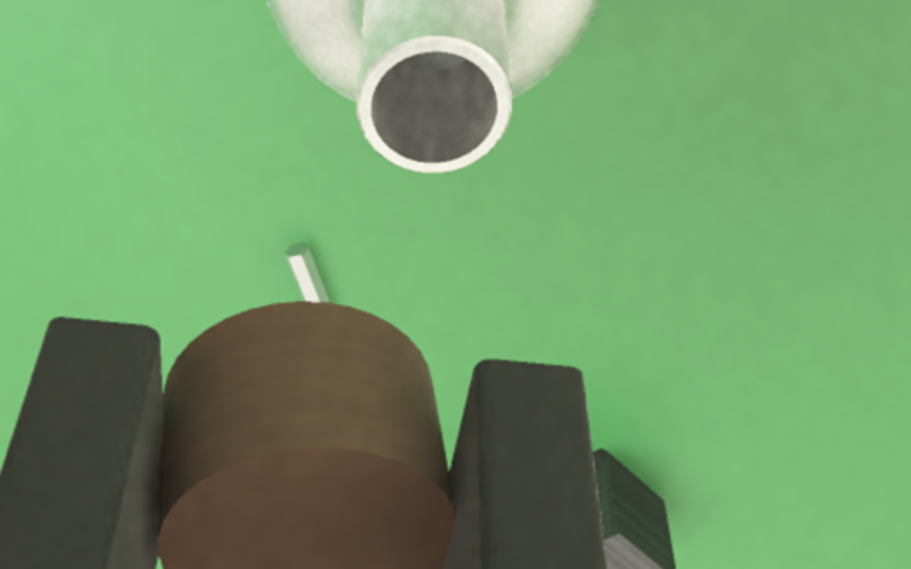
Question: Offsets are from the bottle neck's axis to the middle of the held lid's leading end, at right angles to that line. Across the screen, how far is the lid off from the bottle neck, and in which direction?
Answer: 9 mm to the left
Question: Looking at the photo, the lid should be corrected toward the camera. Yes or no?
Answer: Yes
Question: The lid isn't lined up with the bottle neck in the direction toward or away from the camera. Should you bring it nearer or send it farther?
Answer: Nearer
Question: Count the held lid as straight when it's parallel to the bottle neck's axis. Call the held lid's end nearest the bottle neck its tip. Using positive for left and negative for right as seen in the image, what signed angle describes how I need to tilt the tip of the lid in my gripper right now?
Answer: -7°
